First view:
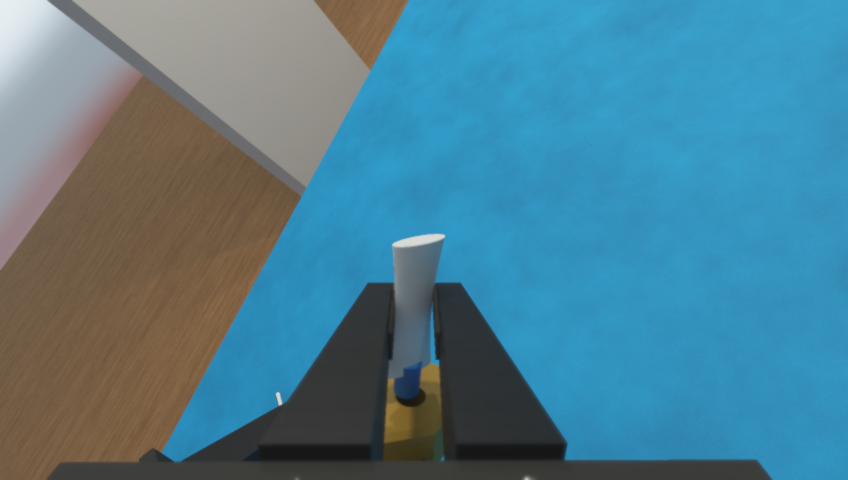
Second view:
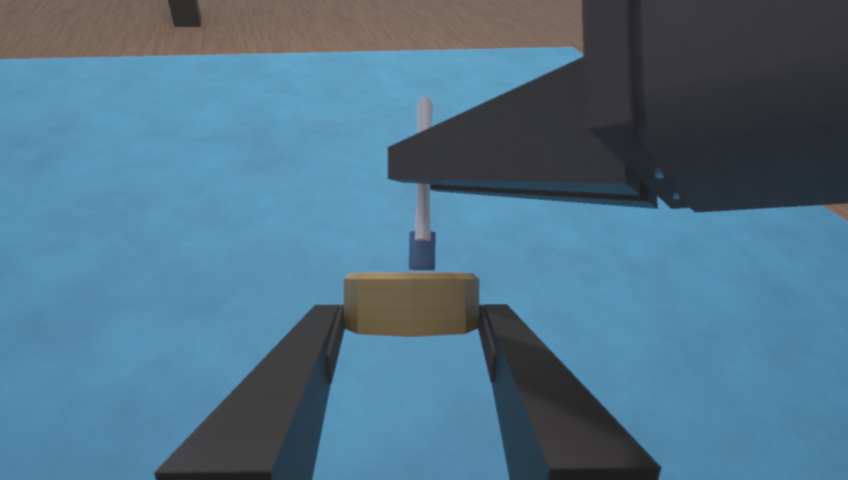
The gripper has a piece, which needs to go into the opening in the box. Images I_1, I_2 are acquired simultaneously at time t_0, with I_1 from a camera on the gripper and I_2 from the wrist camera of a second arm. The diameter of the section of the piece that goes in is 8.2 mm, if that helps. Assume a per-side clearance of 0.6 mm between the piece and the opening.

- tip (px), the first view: (406, 390)
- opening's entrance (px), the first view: (411, 396)
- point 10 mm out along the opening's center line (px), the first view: (411, 370)
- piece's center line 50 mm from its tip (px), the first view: (419, 244)
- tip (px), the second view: (421, 269)
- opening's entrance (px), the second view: (429, 272)
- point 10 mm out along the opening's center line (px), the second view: (429, 240)
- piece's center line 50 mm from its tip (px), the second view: (424, 112)
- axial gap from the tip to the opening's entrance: 1 mm
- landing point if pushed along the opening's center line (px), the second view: (421, 272)
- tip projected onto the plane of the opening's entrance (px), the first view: (406, 392)
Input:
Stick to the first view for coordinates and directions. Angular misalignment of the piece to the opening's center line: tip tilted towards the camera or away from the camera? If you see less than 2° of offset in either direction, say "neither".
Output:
neither
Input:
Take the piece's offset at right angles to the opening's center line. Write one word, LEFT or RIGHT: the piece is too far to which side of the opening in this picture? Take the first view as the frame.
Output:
LEFT
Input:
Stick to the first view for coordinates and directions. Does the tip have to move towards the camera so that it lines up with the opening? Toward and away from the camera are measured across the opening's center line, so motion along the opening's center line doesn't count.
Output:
yes
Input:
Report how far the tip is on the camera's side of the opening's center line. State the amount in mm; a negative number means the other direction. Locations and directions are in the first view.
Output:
-2
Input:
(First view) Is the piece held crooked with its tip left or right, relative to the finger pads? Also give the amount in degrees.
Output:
left, 4.2°
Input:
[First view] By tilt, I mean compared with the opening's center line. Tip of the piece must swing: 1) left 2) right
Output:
2
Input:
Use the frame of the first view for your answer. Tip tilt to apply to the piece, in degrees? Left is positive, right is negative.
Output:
-3.5°
